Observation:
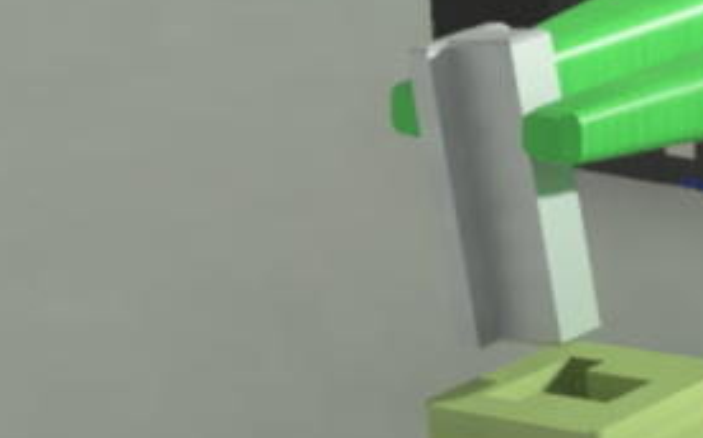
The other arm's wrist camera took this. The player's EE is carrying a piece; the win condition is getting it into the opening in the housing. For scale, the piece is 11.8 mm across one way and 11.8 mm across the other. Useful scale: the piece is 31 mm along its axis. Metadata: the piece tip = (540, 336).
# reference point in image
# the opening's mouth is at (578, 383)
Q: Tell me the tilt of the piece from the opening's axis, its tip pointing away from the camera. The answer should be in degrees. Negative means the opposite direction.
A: -1

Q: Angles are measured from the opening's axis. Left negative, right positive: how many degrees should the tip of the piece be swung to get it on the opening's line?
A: -4°

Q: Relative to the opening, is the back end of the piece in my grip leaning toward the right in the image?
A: No

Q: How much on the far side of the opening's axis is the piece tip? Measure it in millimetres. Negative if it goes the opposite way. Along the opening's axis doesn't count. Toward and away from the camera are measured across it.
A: 7

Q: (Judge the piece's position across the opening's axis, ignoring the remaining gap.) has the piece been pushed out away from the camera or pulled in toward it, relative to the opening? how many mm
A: pushed out away from the camera, 7 mm
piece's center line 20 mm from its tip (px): (507, 144)
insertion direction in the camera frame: [0.09, 0.99, 0.11]
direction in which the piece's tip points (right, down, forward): [0.16, 0.98, 0.09]
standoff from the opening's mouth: 3 mm
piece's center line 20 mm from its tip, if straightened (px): (521, 143)
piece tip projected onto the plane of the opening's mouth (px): (543, 366)
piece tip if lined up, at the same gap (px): (575, 352)
